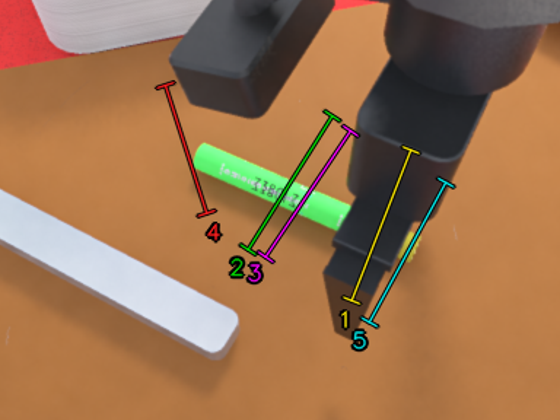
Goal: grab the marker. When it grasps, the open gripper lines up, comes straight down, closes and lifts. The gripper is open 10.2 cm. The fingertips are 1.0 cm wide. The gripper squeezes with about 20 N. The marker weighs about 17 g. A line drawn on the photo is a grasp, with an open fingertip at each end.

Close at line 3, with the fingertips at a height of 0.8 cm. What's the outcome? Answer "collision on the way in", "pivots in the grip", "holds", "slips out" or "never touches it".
holds
